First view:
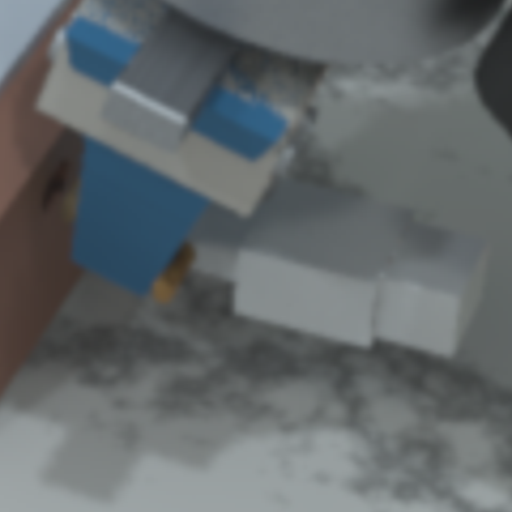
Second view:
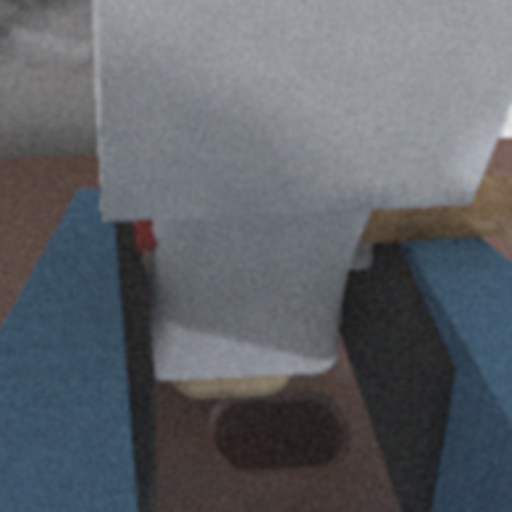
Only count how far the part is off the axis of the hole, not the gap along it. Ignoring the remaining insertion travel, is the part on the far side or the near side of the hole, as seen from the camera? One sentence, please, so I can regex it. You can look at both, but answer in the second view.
It is on the far side.
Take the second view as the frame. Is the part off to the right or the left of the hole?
It's off to the left.
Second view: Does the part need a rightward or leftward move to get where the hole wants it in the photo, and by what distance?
Rightward, 4.5 mm
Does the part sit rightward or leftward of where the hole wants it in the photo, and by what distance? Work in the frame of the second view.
Leftward, 4.5 mm
